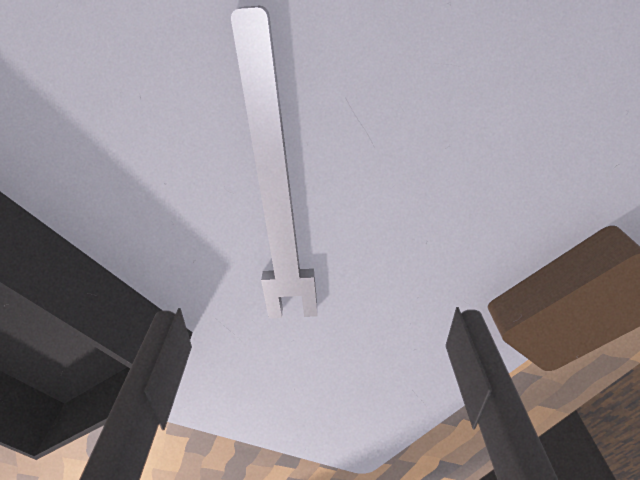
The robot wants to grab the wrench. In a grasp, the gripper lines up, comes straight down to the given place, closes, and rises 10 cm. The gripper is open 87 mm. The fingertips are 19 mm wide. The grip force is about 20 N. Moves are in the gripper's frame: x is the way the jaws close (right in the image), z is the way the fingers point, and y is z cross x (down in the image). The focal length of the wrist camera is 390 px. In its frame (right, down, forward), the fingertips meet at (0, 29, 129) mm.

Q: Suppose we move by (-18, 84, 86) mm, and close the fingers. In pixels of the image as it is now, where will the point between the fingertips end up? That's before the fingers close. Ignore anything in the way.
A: (290, 314)

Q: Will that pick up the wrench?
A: Yes.
